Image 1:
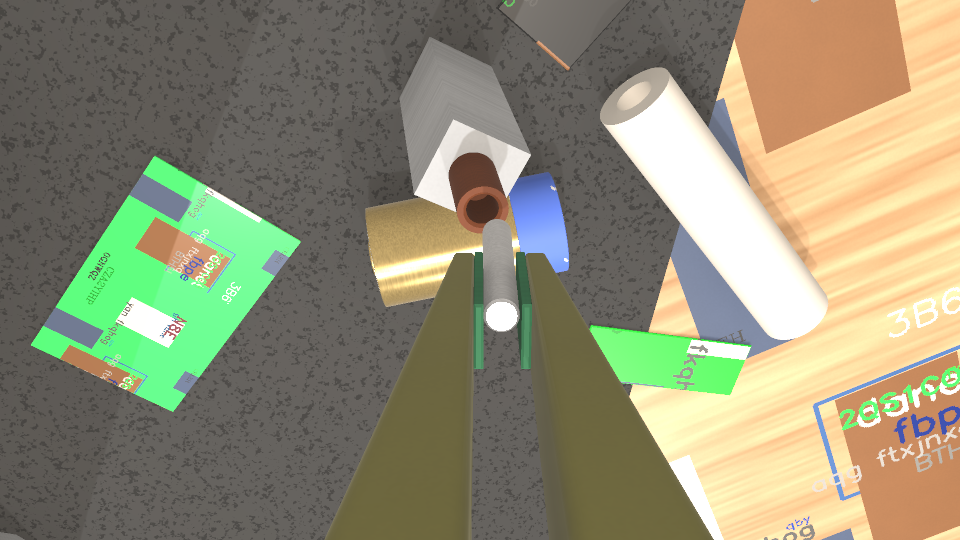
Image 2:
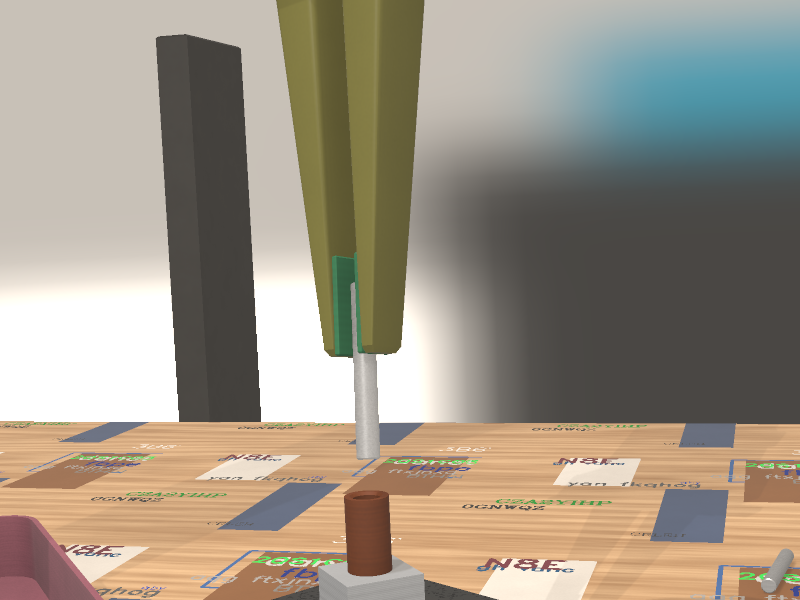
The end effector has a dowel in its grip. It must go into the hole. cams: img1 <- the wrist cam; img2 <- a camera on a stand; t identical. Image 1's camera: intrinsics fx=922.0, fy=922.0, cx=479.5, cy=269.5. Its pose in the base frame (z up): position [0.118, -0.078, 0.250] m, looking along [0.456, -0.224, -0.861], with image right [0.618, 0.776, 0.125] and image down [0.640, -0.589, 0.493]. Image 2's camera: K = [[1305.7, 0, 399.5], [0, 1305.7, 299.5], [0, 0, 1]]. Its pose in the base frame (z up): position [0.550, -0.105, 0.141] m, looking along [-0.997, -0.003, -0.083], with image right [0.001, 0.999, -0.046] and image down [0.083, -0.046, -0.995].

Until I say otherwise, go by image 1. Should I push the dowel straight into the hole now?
No. Swing the dowel's back end 4.4° right and 11.1° to the far side, pivoting on its leading end. Move the dowel 1.6 mm left and 1.0 mm to the near side. Then slide it straight in.
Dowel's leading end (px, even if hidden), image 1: [496, 232]
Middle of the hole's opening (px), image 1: [482, 210]
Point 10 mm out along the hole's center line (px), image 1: [488, 230]
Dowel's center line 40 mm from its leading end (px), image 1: [500, 300]
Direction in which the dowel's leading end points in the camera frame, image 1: [0.00, -0.35, 0.94]
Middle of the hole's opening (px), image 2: [366, 495]
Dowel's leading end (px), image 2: [368, 459]
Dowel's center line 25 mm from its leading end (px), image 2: [365, 365]
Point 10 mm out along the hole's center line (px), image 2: [364, 458]
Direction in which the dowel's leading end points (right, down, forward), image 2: [0.04, 0.99, -0.12]
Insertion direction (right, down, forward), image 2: [0.05, 1.00, 0.08]
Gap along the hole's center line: 10.1 mm
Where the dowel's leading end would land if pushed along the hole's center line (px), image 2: [370, 496]
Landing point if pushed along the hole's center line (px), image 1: [490, 212]
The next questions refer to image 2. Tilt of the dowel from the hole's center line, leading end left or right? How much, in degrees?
Left, 0.8°
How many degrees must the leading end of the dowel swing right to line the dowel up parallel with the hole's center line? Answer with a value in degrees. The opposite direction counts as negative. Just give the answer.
0.8
